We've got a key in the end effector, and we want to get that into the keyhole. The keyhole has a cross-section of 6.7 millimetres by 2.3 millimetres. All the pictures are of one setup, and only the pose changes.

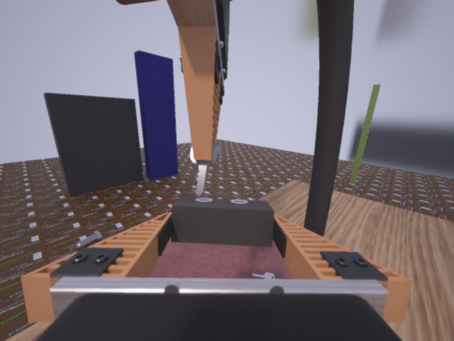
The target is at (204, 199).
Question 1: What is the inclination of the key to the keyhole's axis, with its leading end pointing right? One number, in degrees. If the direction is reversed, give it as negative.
-6

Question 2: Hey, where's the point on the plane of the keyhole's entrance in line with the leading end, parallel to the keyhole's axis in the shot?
(198, 200)

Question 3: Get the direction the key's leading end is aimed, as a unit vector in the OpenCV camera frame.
[-0.11, 0.98, -0.18]

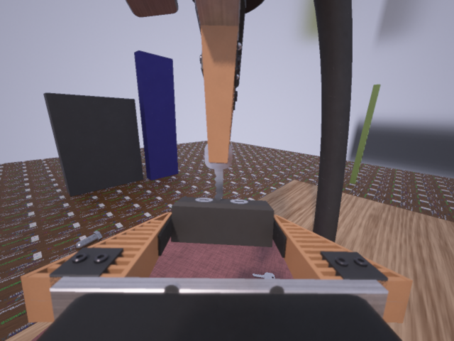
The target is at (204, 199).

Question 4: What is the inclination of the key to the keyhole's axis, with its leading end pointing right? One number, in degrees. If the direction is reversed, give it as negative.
2

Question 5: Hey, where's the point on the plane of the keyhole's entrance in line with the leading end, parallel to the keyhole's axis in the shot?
(218, 200)

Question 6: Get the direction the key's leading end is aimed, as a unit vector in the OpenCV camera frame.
[0.00, 1.00, 0.06]

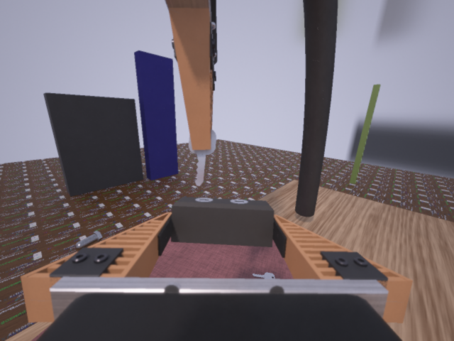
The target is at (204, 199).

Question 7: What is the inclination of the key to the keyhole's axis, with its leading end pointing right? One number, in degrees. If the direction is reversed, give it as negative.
-4

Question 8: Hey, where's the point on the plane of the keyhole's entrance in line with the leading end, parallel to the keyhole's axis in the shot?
(197, 199)

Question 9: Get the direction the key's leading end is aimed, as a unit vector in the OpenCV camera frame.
[-0.09, 0.99, -0.05]

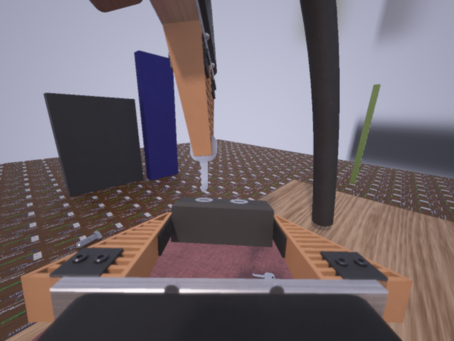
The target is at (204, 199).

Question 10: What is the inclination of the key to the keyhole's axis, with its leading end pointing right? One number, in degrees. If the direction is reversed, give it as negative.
2

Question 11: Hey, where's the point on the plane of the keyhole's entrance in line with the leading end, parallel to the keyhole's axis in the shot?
(203, 198)

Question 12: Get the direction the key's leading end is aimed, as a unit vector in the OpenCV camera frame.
[0.00, 1.00, 0.05]
